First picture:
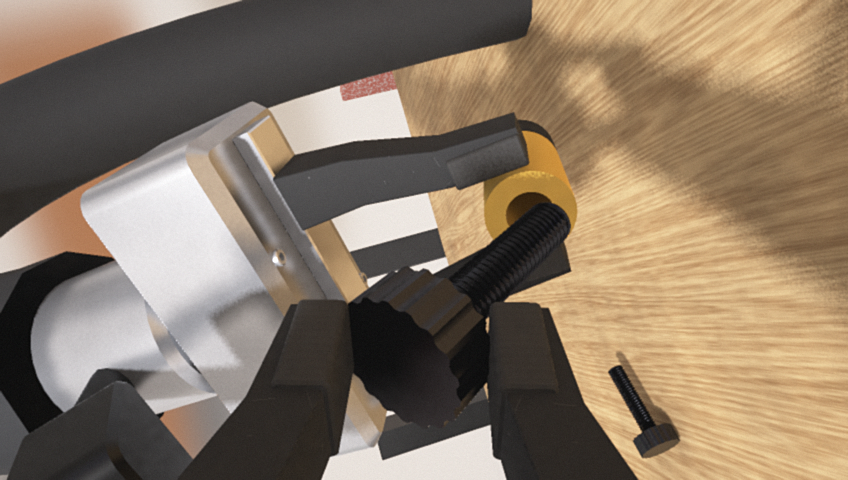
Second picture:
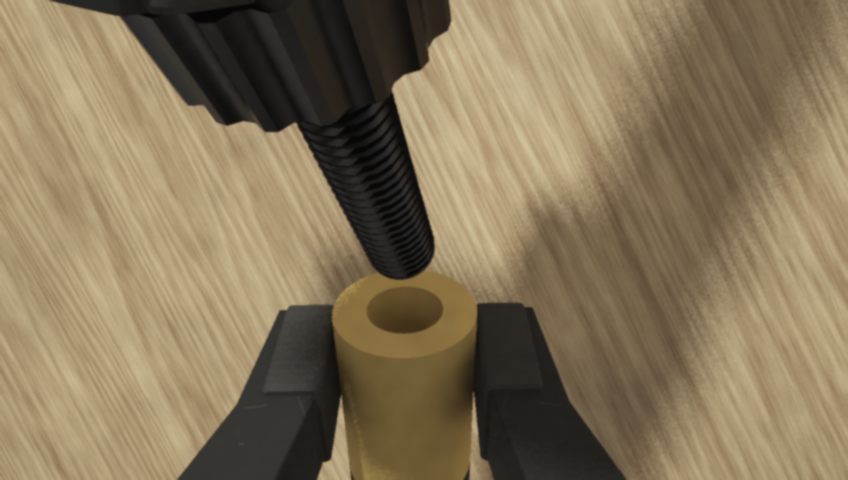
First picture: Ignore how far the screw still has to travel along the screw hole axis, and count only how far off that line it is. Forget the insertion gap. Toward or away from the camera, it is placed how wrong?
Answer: Too much toward the camera
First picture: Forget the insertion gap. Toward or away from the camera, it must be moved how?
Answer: Away from the camera
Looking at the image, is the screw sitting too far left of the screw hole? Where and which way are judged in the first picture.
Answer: No
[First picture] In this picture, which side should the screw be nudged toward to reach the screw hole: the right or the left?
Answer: It should be nudged toward the left.
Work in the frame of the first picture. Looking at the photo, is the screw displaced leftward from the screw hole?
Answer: No
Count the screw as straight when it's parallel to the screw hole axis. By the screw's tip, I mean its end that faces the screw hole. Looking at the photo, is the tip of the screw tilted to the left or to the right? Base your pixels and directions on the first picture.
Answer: To the right.
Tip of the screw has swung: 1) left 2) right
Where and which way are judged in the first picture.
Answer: 2
